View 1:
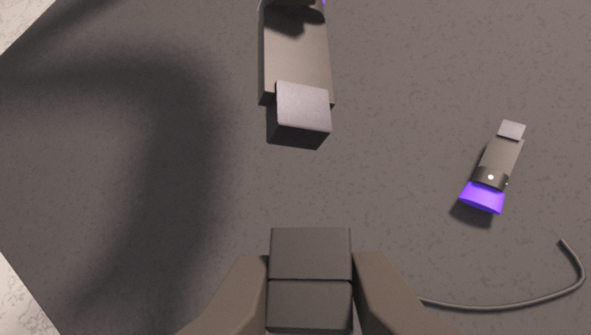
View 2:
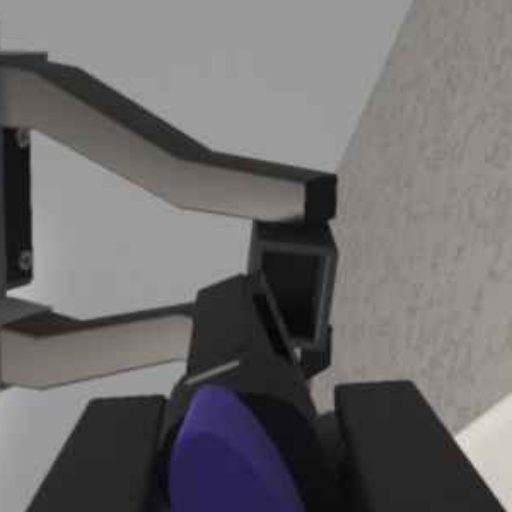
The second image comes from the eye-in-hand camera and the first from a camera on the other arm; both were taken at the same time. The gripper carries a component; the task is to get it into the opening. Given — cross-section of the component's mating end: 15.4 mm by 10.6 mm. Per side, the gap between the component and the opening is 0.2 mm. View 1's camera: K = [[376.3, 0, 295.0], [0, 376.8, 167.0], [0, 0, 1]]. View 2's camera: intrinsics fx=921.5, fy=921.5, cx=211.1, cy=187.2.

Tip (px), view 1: x=298, y=138
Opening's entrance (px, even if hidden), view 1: x=312, y=235
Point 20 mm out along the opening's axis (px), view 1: x=314, y=167
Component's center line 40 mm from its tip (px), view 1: x=292, y=31
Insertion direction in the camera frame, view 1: [-0.04, 0.90, -0.44]
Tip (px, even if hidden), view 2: x=247, y=325
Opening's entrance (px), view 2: x=290, y=296
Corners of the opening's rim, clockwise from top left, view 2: x=265, y=251, x=327, y=258, x=315, y=340, x=255, y=333
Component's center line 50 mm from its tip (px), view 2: x=254, y=474
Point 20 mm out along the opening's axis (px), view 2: x=297, y=340
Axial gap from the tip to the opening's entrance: 24.9 mm
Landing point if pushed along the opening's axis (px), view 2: x=247, y=273
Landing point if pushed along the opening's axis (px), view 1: x=295, y=226
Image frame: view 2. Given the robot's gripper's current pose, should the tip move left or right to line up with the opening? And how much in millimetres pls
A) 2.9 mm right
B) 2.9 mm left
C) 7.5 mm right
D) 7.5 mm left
C
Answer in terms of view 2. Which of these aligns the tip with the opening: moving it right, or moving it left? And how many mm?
Right, 7.5 mm
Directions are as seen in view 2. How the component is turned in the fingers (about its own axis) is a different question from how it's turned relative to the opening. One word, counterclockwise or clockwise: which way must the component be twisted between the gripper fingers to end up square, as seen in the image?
clockwise
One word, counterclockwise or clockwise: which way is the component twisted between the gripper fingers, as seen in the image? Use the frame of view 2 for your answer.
counterclockwise
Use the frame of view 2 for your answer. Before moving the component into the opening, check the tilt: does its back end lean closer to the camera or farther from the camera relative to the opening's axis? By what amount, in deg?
Closer, 5°
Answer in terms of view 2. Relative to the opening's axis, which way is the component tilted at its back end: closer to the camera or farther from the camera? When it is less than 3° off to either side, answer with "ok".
Closer
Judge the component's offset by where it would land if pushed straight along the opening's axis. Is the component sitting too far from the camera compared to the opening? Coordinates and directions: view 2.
No
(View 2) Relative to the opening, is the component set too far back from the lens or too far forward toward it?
Too far forward toward the lens, 5.0 mm.
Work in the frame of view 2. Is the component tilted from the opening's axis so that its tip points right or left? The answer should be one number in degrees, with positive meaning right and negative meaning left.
-1
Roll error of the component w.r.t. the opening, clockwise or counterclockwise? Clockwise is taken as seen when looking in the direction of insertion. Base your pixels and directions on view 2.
Counterclockwise
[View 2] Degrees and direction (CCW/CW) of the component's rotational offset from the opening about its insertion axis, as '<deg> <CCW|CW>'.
29 CCW
